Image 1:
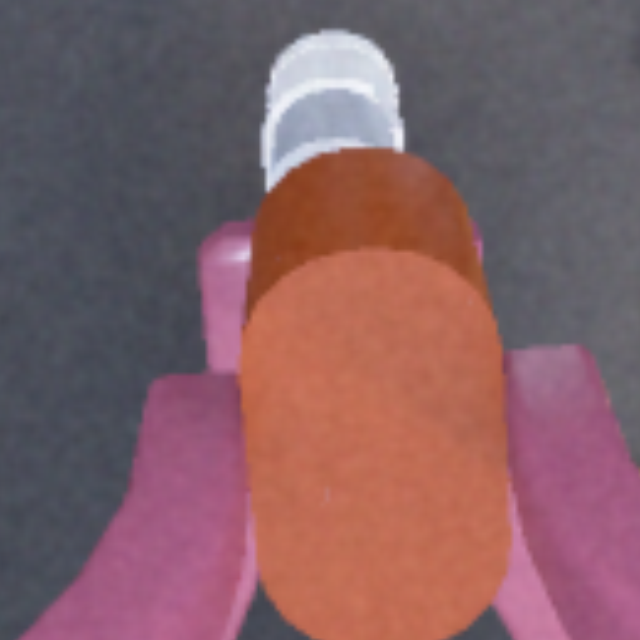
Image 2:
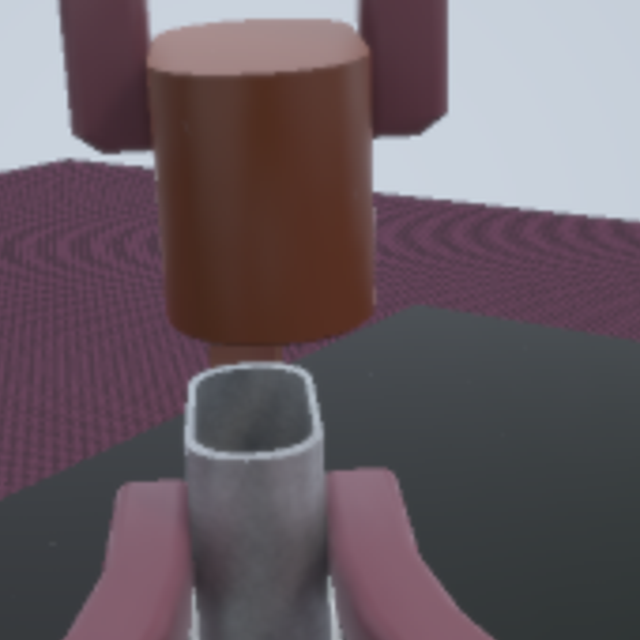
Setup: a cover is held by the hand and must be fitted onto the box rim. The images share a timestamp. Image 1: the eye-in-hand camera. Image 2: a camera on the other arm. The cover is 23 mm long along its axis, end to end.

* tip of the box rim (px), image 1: (340, 276)
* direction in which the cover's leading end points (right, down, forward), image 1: [-0.03, -0.26, 0.96]
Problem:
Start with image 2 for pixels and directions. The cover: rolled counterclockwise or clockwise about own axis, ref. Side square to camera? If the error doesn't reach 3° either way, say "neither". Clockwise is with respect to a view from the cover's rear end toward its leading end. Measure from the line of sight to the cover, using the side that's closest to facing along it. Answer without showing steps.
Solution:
neither
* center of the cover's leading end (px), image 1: (367, 324)
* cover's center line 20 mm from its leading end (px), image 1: (376, 437)
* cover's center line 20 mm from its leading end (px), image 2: (257, 76)
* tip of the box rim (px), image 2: (252, 406)
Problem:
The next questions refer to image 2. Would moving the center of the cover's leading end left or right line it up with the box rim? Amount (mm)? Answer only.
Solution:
left, 2.2 mm
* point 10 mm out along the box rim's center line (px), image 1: (341, 313)
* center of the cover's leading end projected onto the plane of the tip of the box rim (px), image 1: (364, 277)
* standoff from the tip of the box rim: 12.5 mm
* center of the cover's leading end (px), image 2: (268, 283)
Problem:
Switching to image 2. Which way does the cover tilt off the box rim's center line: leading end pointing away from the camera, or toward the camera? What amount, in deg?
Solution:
away, 4°
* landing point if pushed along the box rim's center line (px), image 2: (274, 406)
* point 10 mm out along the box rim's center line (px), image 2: (246, 309)
